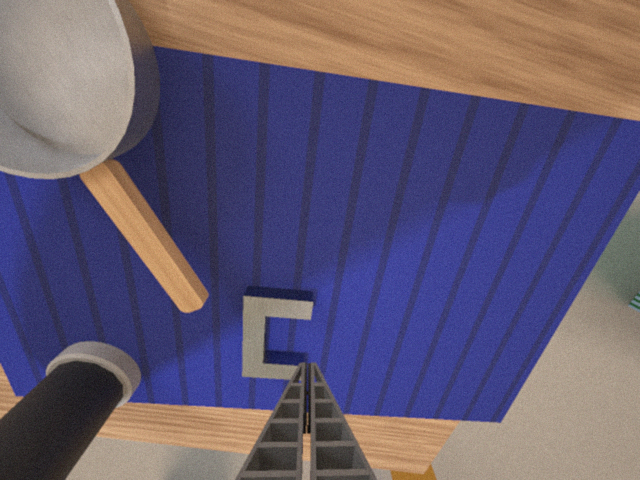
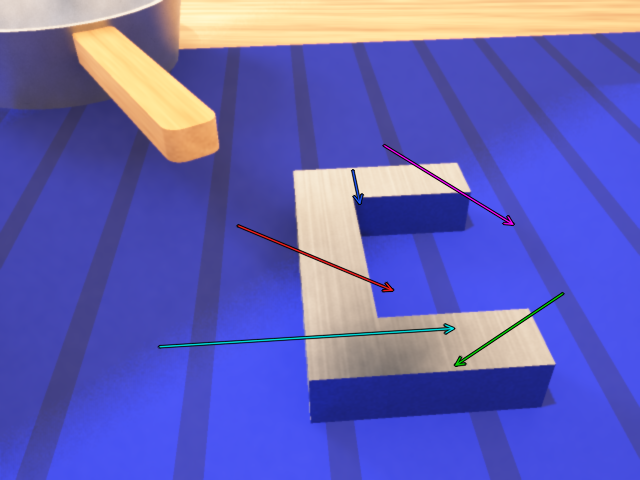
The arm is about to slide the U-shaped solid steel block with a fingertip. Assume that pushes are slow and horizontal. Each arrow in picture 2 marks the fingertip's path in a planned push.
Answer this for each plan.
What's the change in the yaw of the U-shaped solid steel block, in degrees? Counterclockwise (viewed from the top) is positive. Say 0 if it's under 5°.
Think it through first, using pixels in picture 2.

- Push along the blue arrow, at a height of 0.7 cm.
Center of mass: [375, 270]
Path: [352, 170] to [359, 203]
The line of the push goes through the center of mass.
That leaves almost no lever to turn it.
Answer: 0
